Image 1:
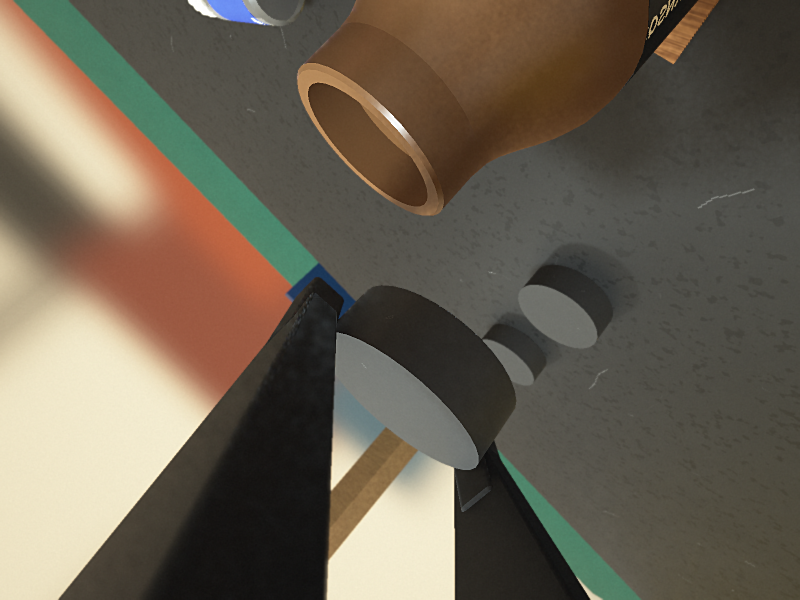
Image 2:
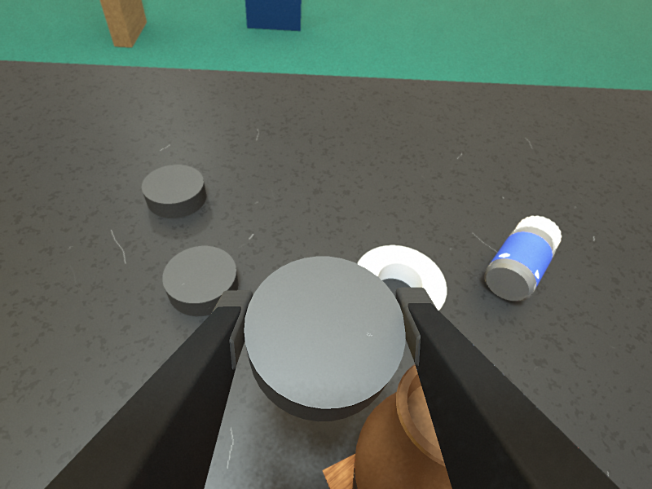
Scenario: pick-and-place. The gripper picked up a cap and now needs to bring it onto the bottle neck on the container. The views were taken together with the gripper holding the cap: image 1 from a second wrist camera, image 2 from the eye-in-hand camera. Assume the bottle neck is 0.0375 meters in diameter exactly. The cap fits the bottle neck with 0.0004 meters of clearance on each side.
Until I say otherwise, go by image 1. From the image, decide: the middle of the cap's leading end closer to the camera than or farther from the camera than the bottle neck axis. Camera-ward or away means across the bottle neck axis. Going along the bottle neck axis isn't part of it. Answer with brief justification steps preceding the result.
Image 1: leading end at [434, 354], bottle neck at [367, 149]
Image 2: leading end at [321, 344], bottle neck at [458, 406]
Let g be the gap along the axis, d the offset away from image 1's camera, and s the offset to the right in image 1
s ≈ 38.9 mm
In image 1 it looks 21.1 mm out along the axis: 0.95 g + 0.31 d - 0.06 s = 21.1
In image 2 it looks -39.4 mm across the axis (right is positive): -0.67 d - 0.74 s = -39.4
Solving: g = 19.5 mm, d = 15.8 mm
=> farther
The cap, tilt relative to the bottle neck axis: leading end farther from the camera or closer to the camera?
farther
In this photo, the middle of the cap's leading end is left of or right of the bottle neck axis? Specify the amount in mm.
38.9 mm right
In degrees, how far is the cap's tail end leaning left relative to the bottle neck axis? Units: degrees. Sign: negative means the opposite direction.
2
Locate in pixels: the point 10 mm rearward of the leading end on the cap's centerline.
[407, 387]
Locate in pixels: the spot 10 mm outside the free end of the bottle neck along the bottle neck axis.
[333, 186]
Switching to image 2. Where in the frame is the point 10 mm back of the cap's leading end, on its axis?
[324, 330]
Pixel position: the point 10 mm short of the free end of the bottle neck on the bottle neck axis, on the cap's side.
[465, 387]
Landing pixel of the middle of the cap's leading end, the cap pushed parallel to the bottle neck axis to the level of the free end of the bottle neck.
[322, 382]
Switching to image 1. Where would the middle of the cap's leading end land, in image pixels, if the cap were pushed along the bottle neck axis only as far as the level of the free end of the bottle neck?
[488, 289]
